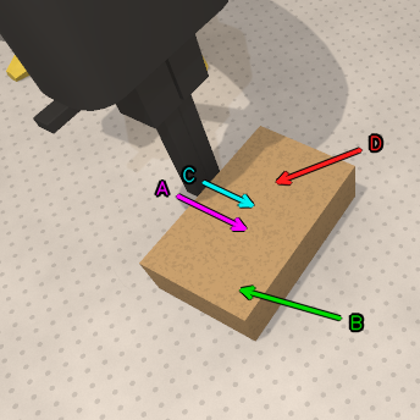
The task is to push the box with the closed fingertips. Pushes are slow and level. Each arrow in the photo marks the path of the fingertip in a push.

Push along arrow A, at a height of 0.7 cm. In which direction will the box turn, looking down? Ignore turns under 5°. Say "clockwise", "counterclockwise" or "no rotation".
no rotation

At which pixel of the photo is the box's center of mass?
(258, 226)

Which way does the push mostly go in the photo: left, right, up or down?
right

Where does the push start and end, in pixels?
From (178, 196) to (243, 228)
